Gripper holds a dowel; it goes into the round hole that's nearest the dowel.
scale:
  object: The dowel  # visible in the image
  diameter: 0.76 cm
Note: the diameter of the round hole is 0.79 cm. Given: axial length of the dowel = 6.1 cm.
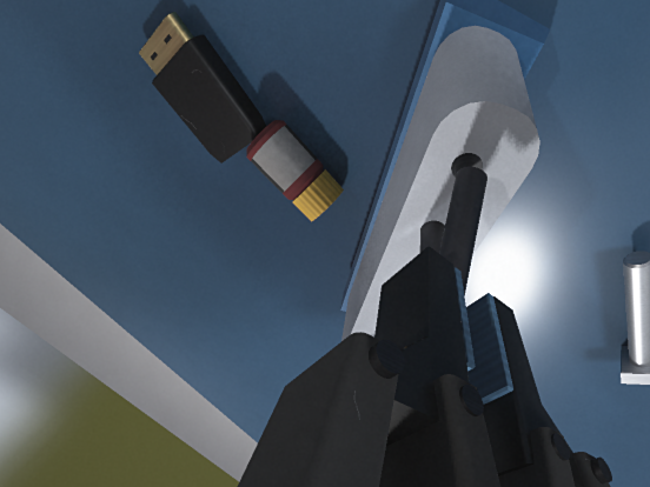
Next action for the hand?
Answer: Tilt the dowel's tail end 14° right and 17° towards the camera, pivoting on its tip. Move the dowel 1.0 mm left and 0.8 mm away from the camera. Then guide it straight in.
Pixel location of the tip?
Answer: [471, 177]
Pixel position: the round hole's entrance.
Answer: [466, 167]
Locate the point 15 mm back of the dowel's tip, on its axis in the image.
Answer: [460, 231]
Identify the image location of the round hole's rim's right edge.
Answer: [482, 164]
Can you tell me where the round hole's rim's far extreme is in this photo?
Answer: [467, 180]
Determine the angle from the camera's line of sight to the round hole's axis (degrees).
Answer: 34
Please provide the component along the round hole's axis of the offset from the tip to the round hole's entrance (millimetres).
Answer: 5.5
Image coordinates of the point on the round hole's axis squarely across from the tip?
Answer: [467, 180]
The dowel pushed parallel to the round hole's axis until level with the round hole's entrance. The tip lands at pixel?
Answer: [470, 163]
